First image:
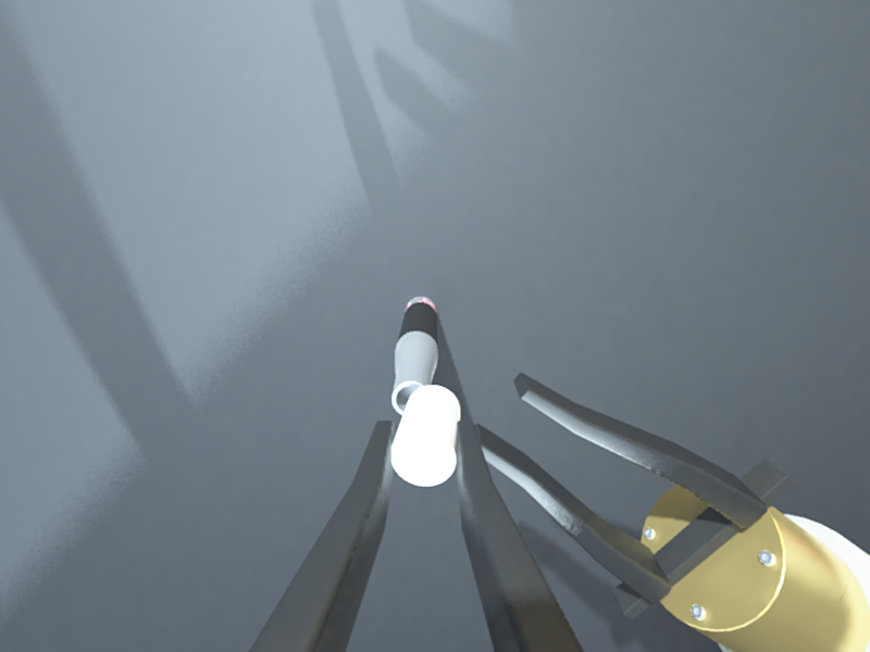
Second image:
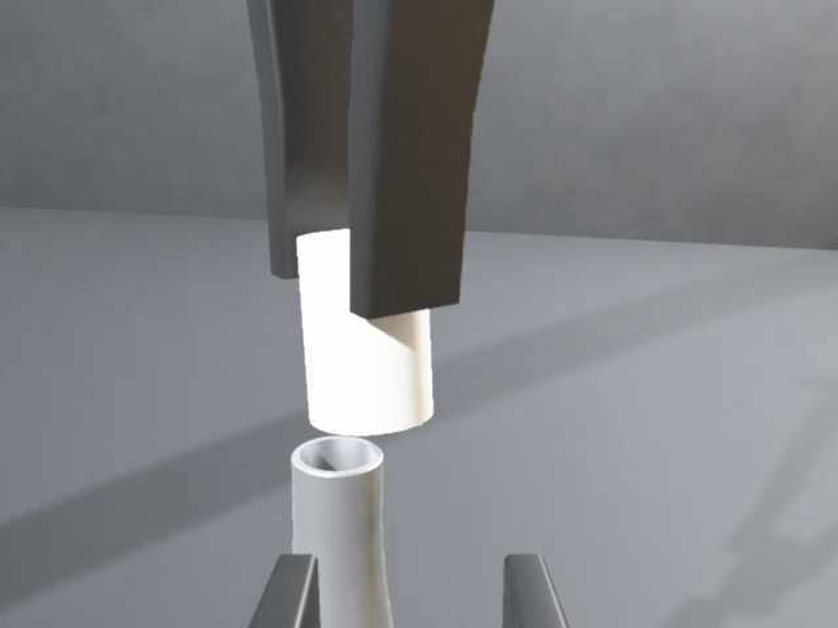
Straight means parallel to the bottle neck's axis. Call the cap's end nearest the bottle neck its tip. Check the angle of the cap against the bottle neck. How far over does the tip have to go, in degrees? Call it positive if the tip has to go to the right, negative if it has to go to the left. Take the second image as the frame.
-3°
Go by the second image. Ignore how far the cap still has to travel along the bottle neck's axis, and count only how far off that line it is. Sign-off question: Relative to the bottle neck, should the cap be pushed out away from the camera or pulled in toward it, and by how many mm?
Out away from the camera, 6.4 mm
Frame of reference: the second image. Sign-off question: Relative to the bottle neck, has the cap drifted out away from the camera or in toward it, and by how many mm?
In toward the camera, 6.4 mm
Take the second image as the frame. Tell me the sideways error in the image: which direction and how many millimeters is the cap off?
Right, 5.3 mm
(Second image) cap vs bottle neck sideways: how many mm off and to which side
5.3 mm, right
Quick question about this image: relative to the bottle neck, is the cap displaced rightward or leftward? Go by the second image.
It's displaced rightward.
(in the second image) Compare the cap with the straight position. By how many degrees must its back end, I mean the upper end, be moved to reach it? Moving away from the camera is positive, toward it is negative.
-6°
